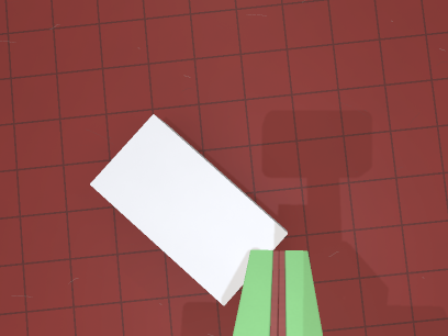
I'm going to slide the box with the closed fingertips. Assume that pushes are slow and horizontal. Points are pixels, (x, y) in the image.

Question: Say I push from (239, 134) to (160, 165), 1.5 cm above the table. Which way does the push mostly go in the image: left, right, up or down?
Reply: left

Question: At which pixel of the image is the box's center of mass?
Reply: (193, 208)

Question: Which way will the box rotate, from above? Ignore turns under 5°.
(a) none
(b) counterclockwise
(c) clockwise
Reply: b
